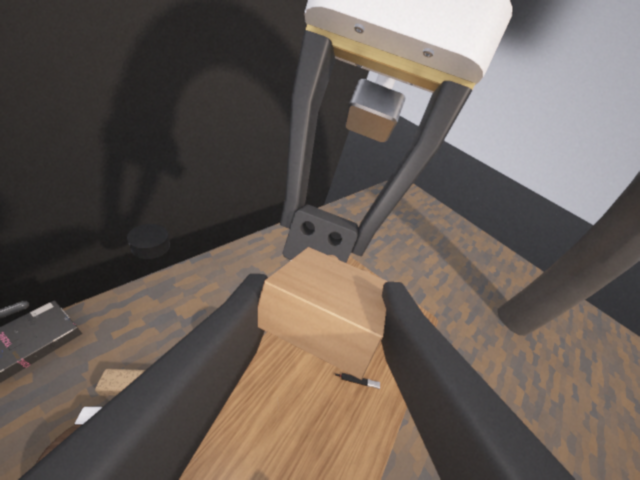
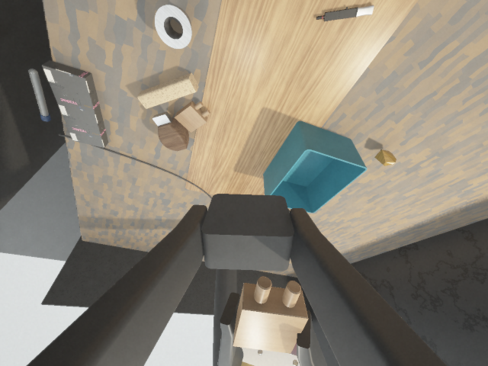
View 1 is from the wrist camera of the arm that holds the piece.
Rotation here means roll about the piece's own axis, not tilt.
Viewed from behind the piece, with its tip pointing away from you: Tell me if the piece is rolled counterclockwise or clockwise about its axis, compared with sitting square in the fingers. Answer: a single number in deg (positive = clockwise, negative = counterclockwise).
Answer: +16

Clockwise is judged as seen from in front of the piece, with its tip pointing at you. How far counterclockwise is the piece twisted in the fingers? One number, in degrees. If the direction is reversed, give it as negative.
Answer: +16
